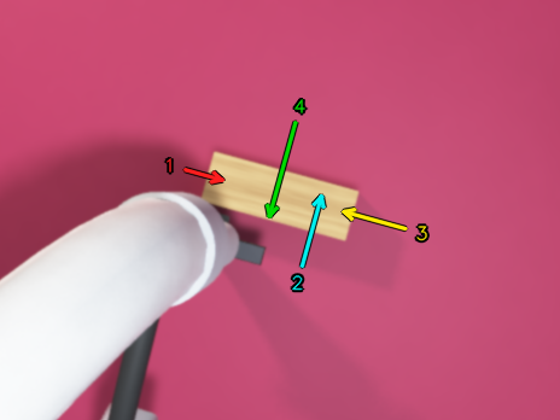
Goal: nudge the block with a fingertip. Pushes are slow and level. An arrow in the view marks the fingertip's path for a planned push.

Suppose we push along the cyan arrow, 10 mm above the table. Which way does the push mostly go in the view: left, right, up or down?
up

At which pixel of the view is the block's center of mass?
(280, 196)

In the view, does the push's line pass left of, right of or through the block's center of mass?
Right of it

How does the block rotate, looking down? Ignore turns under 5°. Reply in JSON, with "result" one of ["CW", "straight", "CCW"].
{"result": "CCW"}
